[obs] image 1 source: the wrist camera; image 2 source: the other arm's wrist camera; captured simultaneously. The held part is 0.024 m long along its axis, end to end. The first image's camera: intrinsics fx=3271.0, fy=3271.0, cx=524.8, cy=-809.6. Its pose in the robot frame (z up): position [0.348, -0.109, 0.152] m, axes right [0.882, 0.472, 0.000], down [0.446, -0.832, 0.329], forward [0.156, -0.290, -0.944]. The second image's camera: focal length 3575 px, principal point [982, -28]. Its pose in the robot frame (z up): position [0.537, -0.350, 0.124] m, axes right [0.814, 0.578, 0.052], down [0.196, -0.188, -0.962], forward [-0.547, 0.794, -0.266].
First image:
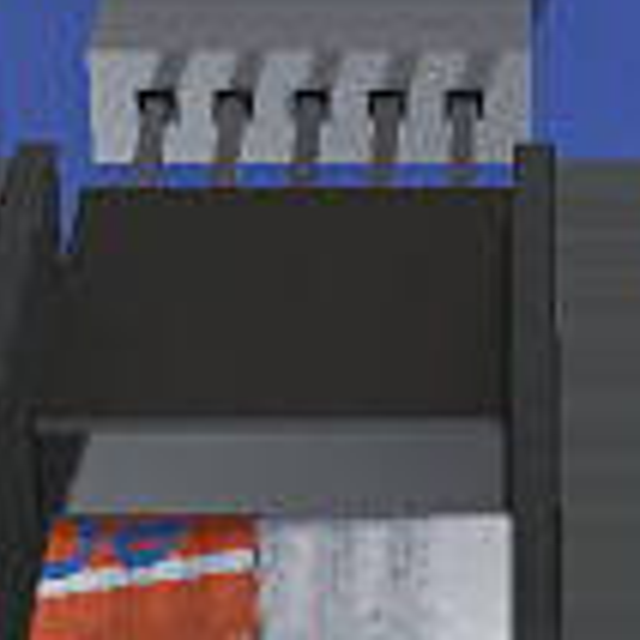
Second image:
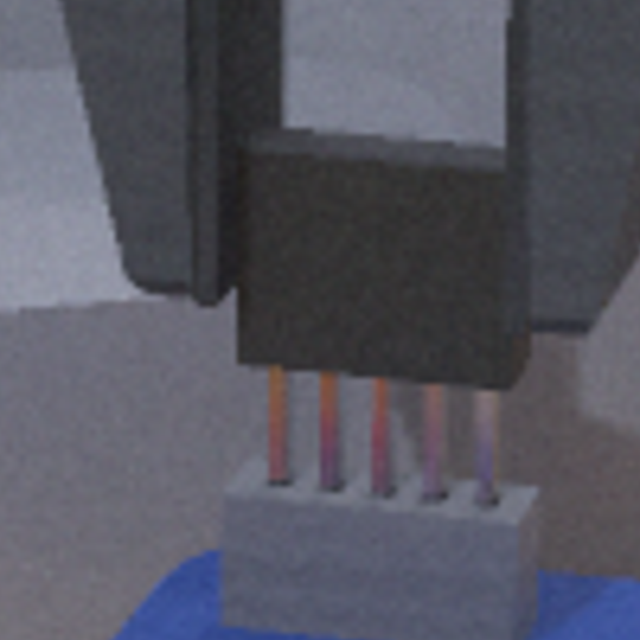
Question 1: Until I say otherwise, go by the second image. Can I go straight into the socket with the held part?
Yes. It's lined up and straight, so guide it straight in.
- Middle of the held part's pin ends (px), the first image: [310, 109]
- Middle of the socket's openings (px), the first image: [310, 107]
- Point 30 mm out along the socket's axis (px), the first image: [260, 590]
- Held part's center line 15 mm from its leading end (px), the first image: [287, 324]
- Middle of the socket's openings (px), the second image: [382, 490]
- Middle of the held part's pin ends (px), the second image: [382, 488]
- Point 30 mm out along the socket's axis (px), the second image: [385, 58]
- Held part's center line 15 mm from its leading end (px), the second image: [384, 275]
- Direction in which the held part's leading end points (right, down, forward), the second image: [-0.05, 0.96, 0.26]
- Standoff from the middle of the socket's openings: 0.2 mm
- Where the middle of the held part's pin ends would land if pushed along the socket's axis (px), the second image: [382, 490]
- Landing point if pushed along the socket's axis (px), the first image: [310, 107]
